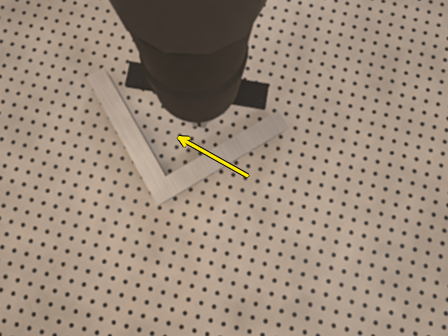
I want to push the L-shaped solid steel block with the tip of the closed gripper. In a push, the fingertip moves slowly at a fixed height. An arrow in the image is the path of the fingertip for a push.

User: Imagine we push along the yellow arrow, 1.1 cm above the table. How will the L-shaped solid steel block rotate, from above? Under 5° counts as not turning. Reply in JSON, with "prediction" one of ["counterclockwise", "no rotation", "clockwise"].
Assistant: {"prediction": "counterclockwise"}
